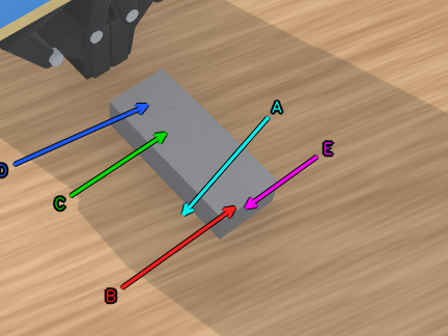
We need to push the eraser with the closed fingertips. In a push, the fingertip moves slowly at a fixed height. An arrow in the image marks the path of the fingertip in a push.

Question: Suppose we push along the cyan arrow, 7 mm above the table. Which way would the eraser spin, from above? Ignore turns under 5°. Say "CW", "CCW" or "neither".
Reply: CW
